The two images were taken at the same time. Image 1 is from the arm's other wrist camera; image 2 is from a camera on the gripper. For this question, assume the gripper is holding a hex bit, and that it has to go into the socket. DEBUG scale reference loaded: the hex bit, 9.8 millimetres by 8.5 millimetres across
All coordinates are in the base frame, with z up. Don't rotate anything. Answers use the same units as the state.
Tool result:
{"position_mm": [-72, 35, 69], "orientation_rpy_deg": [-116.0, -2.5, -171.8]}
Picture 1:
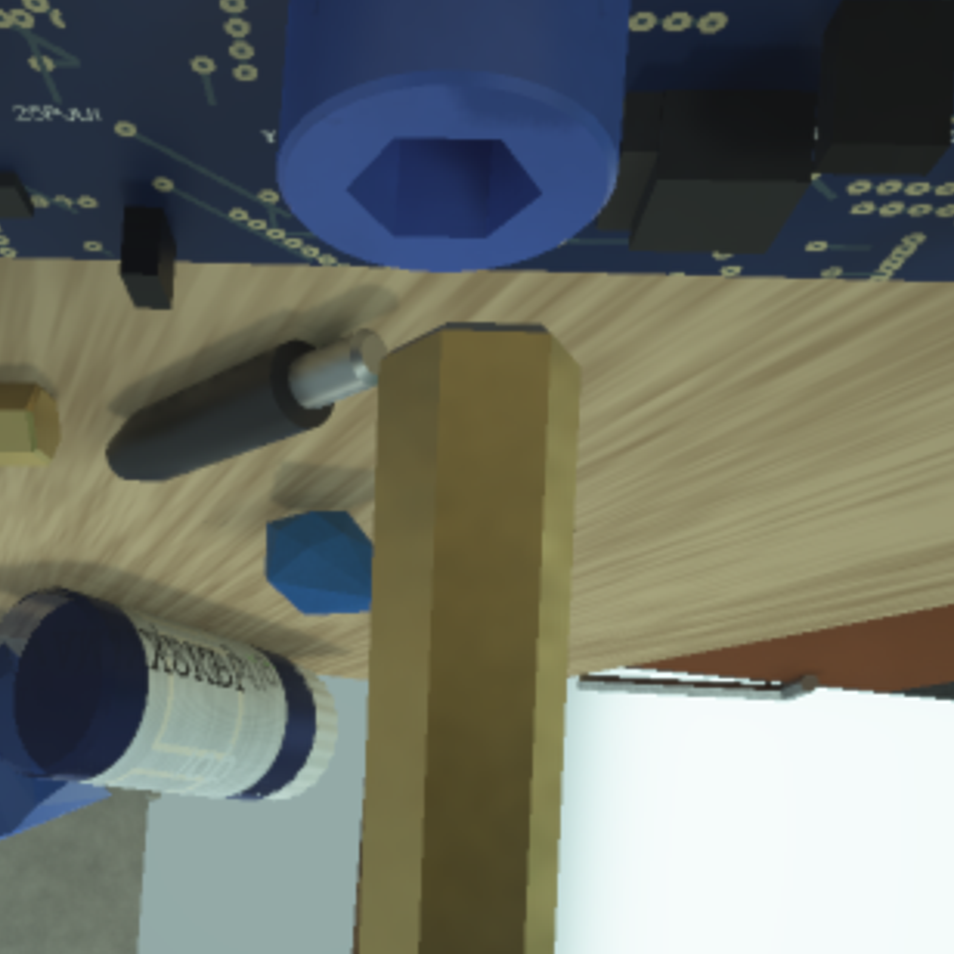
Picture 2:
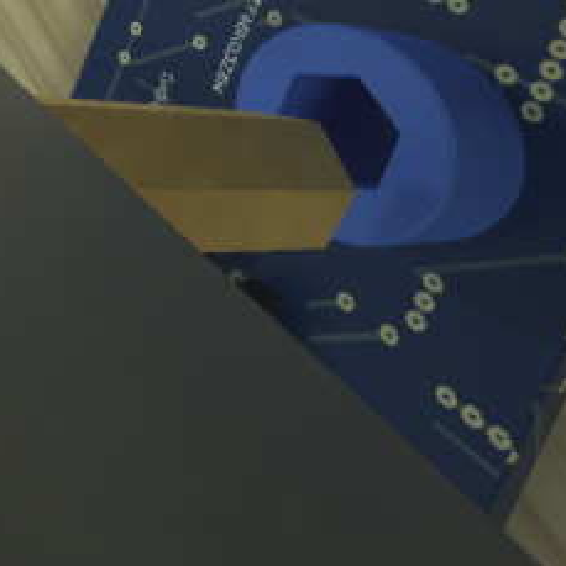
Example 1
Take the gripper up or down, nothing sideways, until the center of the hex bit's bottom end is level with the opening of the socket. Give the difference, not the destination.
[0, 0, -9]

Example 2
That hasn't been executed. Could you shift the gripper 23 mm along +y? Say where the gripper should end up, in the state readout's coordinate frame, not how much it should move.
[-72, 58, 69]
